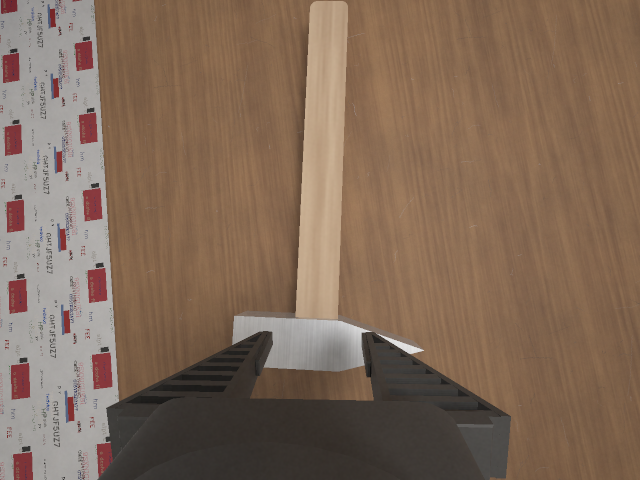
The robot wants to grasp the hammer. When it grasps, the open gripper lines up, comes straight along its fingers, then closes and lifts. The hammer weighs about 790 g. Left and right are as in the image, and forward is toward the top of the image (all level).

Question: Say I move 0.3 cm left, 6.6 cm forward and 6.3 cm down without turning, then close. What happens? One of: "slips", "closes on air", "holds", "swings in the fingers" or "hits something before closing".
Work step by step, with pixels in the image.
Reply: Open fingertips: (287, 224) and (349, 224)
Their height above the table: 1.7 cm
Way in: clear.
The fingers overlap it by 0.8 cm from their tips.
Width at the pads: 2.7 cm
Once gripped, the pads press on it head-on.
Weight: about 790 g
Center of mass: (311, 318)
That's more twist than the pads can resist.
Answer: swings in the fingers

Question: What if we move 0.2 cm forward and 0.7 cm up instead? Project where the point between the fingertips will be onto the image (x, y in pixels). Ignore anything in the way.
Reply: (315, 335)

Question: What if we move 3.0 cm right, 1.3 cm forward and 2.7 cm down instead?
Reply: (371, 306)

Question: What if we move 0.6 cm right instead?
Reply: (329, 338)

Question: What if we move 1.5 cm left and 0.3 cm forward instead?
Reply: (285, 331)
